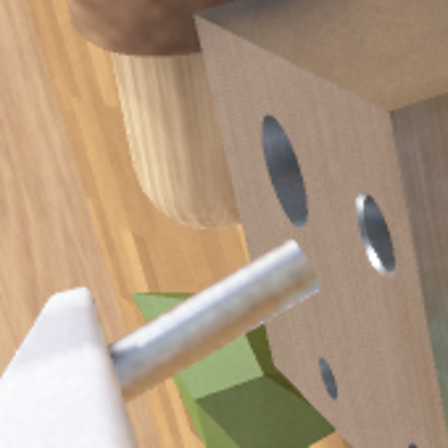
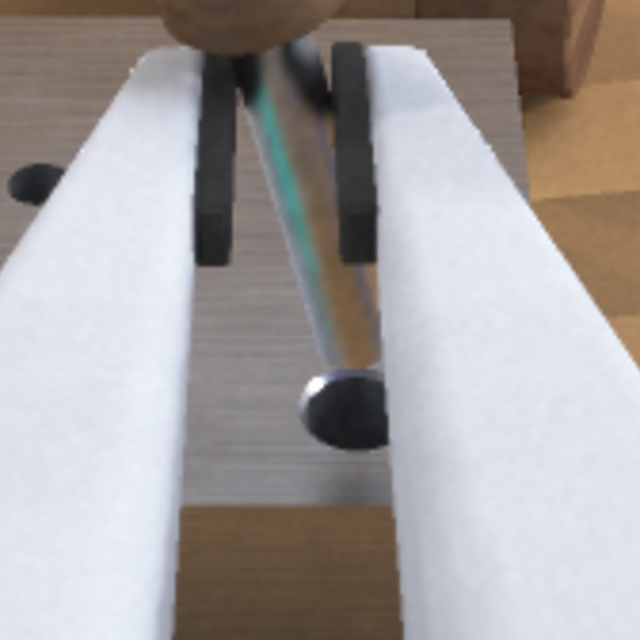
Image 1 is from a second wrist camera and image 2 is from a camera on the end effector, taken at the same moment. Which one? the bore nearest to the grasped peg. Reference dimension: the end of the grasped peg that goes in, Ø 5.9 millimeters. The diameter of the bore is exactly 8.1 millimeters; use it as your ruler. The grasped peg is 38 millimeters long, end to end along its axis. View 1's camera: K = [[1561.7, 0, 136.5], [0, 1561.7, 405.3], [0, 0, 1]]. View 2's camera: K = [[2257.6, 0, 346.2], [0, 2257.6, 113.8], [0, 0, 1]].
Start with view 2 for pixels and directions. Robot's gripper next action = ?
Tilt the grasped peg's rear end 13 degrees right, pivoting on its tip. Move the grasped peg 1.2 mm to the far side. Then push it straight in.
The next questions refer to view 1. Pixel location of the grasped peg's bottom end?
(304, 264)
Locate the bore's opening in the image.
(375, 235)
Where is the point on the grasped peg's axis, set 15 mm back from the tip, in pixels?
(174, 340)
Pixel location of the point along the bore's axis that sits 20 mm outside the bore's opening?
(189, 297)
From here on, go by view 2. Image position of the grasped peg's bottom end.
(357, 341)
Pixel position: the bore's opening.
(357, 408)
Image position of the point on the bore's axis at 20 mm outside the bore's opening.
(360, 209)
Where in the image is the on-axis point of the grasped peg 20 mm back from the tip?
(298, 135)
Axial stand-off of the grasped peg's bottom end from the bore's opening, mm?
8.2 mm
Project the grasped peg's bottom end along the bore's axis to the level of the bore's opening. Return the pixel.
(356, 419)
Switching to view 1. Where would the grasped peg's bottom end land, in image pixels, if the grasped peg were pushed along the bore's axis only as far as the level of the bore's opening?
(380, 239)
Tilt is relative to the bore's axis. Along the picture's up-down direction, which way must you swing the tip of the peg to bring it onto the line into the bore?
Downward
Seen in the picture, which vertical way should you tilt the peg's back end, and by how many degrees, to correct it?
Up, 12°
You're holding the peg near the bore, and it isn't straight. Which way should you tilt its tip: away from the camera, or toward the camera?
away
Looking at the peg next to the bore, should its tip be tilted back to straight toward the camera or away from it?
Its tip should be tilted back away from the camera.
